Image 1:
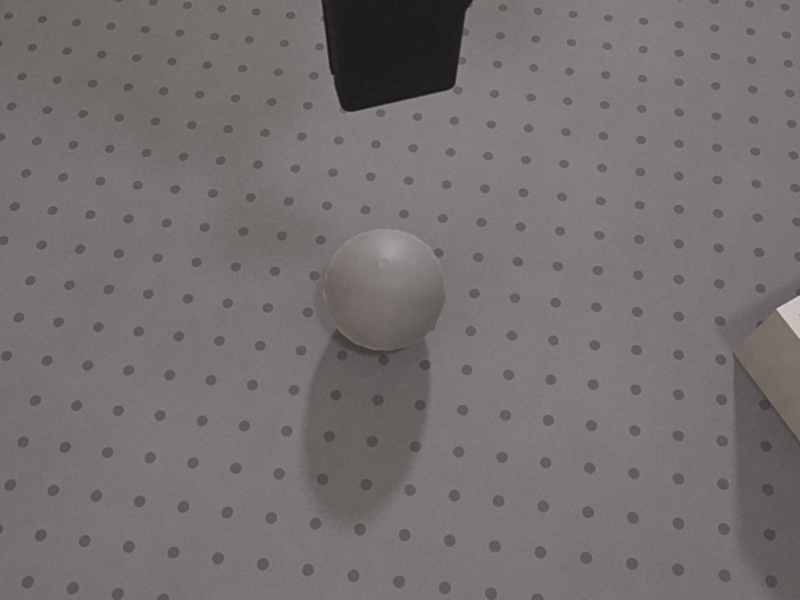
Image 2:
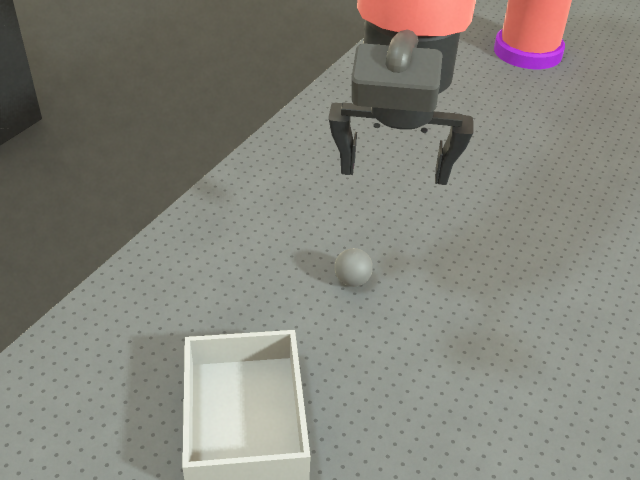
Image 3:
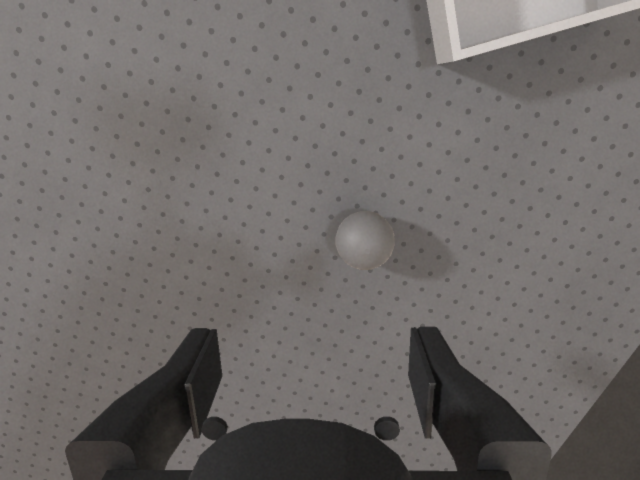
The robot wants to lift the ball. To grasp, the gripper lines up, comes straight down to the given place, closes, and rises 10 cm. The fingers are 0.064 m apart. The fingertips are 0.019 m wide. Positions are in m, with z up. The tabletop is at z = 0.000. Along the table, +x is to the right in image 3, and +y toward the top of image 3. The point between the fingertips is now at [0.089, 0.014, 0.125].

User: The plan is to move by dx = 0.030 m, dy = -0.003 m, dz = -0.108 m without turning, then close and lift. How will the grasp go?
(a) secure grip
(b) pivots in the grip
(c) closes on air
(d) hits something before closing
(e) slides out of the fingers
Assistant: a
